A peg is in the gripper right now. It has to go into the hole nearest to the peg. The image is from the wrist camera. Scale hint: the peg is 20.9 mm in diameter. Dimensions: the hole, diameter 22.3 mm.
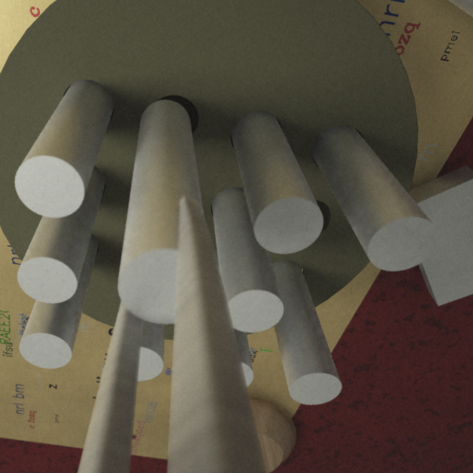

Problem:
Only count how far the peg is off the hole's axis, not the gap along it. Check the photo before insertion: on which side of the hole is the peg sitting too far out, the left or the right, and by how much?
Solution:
The left, 3 mm
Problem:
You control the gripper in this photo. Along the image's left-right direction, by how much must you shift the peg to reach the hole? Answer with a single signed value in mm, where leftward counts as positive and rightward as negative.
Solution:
-3 mm
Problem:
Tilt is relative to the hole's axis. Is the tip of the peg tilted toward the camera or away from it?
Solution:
away
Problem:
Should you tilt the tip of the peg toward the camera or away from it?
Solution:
toward
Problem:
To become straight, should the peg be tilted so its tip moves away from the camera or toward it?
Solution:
It should be tilted so its tip moves toward the camera.
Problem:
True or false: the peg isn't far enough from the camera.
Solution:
True
